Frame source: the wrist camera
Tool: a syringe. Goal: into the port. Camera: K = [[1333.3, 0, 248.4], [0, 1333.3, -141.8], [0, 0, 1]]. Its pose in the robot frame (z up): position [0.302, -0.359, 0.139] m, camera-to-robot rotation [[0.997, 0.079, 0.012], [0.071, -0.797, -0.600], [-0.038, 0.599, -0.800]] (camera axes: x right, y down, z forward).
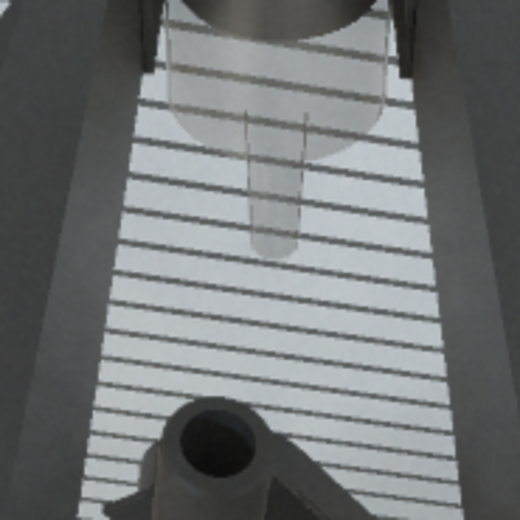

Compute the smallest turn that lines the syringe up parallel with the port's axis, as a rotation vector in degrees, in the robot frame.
[0, -1, -6]
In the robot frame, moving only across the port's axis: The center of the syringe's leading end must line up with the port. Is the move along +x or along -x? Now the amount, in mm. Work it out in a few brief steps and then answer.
Move right ≈ -2.1 mm, along [1.00, -0.02, 0.10]
Move to the far side ≈ -13.7 mm, along [0.09, -0.11, -0.99]
x: -2.1 × 1.0 + -13.7 × 0.09 = -3.3 mm
Answer: -x, 3.3 mm
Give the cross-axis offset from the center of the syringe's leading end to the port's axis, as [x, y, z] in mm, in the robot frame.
[-3.4, 1.6, 13.4]
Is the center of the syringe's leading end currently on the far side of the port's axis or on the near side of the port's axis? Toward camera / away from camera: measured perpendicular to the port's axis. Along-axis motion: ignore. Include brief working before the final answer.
Tip at [274, 241], port at [218, 442]
Gap along the axis ≈ 9.3 mm
Pushed straight in, it lands at [262, 314]
Its miss has a component of 134.2 px to the far side
Scale that way ≈ 9.76 px/mm
Offset = 134.2 / 9.76 = 13.8 mm
Answer: Far side
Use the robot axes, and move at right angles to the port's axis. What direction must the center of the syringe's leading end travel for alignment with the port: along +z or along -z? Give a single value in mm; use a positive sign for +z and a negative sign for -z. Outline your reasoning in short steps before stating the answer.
Move right ≈ -2.1 mm, along [1.00, -0.02, 0.10]
Move to the far side ≈ -13.7 mm, along [0.09, -0.11, -0.99]
z: -2.1 × 0.1 + -13.7 × -0.99 = 13.4 mm
Answer: 13.4
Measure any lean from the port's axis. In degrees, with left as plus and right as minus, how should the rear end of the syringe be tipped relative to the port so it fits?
-6°
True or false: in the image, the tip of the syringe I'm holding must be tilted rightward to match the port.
False
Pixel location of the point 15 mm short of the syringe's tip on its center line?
[276, 108]
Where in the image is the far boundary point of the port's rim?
[223, 410]
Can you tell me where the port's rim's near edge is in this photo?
[212, 477]
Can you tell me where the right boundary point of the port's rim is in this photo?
[256, 449]
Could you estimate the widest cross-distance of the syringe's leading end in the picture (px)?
47 px
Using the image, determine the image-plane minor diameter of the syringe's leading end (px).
36 px
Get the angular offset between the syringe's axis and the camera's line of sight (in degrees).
44°
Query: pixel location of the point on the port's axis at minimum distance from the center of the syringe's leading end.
[229, 368]
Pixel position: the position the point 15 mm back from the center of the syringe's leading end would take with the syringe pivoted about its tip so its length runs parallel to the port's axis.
[295, 110]
